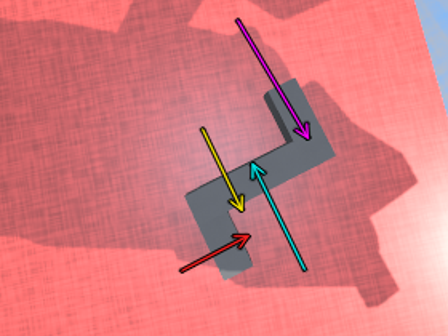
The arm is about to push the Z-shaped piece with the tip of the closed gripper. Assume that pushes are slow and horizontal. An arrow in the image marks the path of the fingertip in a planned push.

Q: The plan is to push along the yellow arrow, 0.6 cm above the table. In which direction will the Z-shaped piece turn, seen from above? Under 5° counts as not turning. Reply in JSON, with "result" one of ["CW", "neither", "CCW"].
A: {"result": "CCW"}
